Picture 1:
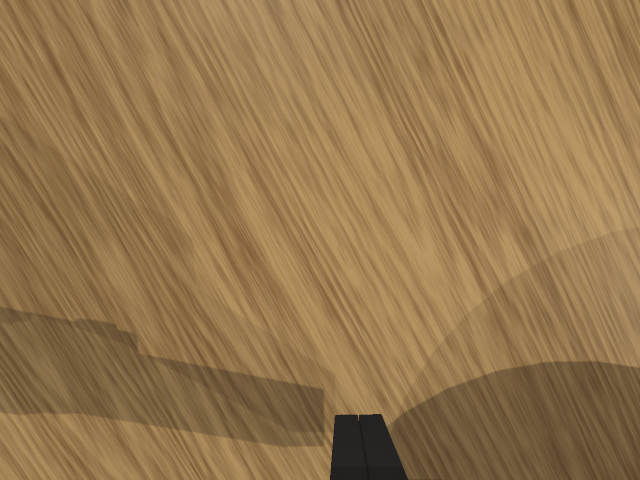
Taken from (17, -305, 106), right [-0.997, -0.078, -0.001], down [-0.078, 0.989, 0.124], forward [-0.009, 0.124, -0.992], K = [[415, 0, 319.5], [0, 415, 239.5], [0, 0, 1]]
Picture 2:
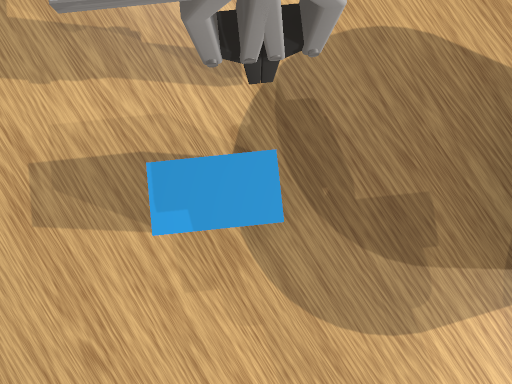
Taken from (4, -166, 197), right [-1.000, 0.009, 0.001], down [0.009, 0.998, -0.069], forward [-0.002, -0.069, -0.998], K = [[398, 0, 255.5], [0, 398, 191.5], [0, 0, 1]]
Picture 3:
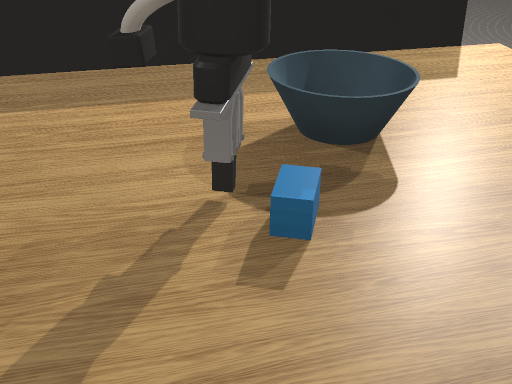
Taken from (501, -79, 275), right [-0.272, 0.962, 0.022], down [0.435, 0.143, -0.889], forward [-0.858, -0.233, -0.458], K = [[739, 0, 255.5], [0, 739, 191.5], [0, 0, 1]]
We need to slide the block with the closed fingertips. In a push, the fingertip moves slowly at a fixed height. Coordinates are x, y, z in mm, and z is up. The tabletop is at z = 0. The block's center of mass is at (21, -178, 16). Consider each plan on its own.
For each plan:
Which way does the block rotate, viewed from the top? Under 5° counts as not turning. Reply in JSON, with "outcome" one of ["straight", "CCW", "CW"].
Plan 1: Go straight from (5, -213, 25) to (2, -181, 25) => {"outcome": "CW"}
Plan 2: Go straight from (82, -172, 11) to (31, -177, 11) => {"outcome": "straight"}
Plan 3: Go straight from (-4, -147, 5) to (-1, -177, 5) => {"outcome": "CCW"}
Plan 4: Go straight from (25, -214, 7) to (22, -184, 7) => {"outcome": "straight"}
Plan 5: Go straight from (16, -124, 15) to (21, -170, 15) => {"outcome": "straight"}
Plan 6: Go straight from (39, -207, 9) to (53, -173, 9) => {"outcome": "CCW"}
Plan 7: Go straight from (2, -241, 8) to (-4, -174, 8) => {"outcome": "CW"}
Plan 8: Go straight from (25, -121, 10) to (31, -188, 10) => {"outcome": "CW"}
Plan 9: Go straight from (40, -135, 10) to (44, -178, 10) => {"outcome": "CW"}
